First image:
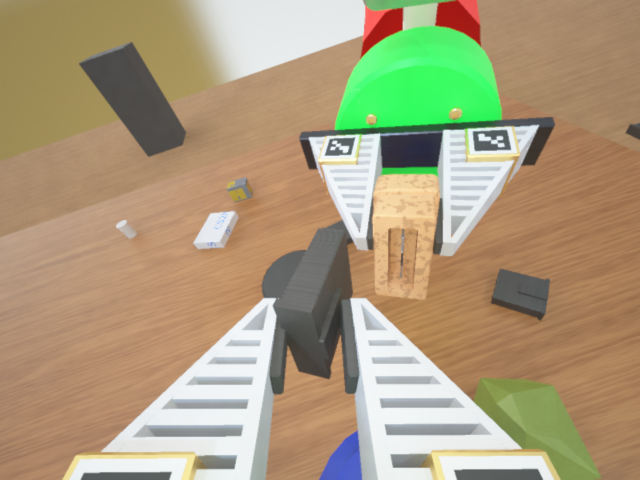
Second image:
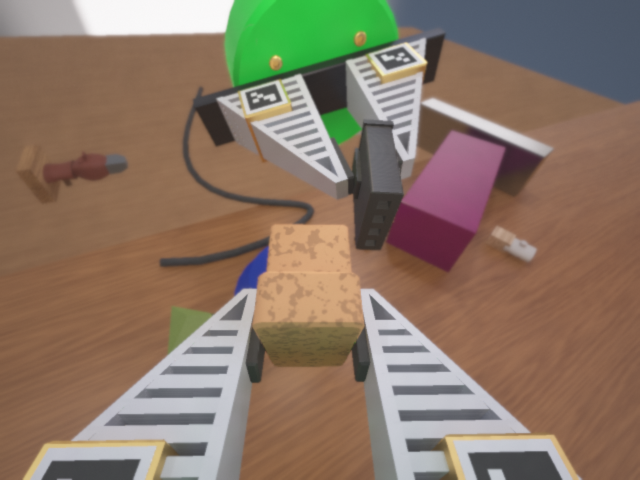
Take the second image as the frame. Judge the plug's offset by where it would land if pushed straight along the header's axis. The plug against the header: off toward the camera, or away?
toward the camera
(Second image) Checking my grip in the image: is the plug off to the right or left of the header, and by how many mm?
Right, 19.8 mm
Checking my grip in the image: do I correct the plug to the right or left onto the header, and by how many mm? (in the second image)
Left, 19.8 mm
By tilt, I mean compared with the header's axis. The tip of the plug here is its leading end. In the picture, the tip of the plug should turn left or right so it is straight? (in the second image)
right
